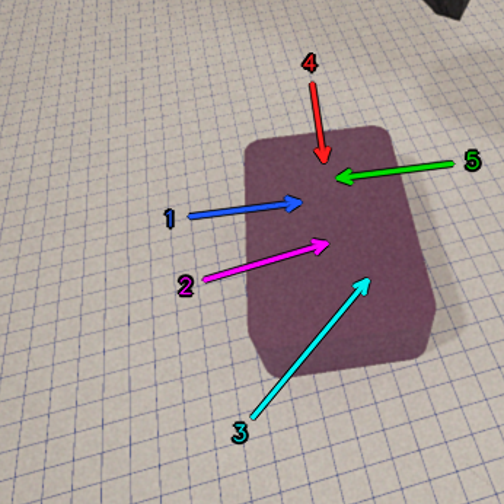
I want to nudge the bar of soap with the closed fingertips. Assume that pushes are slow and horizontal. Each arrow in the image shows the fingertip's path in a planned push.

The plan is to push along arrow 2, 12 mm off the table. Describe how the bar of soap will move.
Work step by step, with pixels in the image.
The push goes from (205, 279) to (326, 243).
In the image, it goes mostly right.
The center of mass is at (330, 240).
The push's line passes through the center of mass.
Pushing right, through the center of mass, slides it with almost no turn.
Answer: It slides along with almost no turn.
